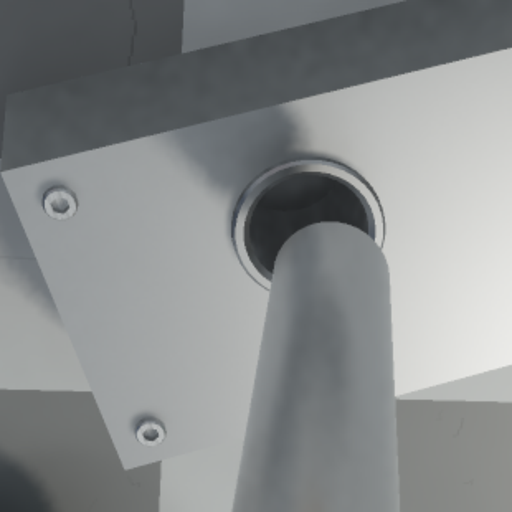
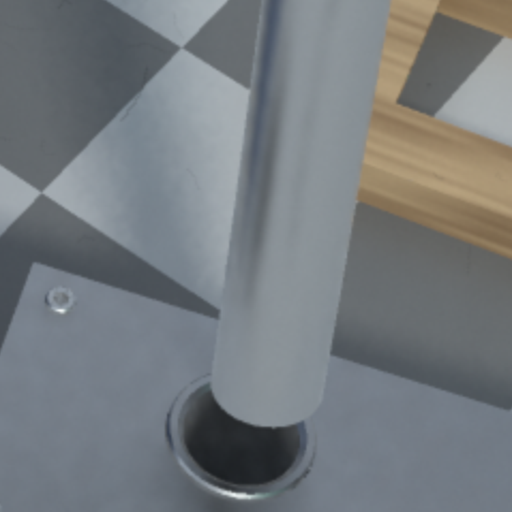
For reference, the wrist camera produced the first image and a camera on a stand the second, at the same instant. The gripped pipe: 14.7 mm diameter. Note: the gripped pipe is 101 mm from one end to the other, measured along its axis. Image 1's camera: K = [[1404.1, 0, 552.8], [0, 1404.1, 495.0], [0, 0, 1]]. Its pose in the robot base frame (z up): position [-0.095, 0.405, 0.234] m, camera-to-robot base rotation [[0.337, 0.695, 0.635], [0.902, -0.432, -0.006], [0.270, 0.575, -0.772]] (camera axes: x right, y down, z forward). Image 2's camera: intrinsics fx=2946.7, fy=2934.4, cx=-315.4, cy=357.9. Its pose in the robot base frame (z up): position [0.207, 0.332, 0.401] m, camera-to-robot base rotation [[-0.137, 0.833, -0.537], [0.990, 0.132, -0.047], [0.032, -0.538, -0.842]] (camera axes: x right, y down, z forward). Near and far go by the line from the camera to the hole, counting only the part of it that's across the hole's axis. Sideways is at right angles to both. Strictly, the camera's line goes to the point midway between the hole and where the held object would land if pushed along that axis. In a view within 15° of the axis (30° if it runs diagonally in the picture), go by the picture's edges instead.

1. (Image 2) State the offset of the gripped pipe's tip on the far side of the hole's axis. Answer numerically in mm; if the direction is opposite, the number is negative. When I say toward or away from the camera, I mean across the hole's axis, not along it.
-0.3
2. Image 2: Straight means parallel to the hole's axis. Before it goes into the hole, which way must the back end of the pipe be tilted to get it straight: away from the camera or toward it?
The back end must be tilted 9.1° toward the camera.
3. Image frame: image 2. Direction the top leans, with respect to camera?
Away from the camera.
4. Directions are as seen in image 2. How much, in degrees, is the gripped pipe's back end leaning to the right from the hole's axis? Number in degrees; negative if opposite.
-8.0
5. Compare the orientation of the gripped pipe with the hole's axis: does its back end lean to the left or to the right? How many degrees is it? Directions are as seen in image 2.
left, 8.0°
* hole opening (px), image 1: (310, 233)
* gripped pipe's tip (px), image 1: (331, 277)
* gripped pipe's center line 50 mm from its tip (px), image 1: (320, 452)
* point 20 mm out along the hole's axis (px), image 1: (332, 303)
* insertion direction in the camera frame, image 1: [-0.27, -0.58, 0.77]
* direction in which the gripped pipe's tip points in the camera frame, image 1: [-0.12, -0.47, 0.87]
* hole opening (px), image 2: (242, 432)
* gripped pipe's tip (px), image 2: (266, 386)
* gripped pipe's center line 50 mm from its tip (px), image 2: (310, 102)
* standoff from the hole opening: 12.8 mm
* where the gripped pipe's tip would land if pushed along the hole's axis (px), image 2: (248, 436)
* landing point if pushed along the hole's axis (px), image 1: (317, 234)
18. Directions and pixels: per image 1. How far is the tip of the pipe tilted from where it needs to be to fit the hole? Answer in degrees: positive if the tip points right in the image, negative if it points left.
+7.2°
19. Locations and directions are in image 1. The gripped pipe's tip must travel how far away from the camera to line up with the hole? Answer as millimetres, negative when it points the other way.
-0.4
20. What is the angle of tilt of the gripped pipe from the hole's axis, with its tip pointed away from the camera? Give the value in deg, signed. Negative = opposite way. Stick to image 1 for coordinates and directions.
+9.7
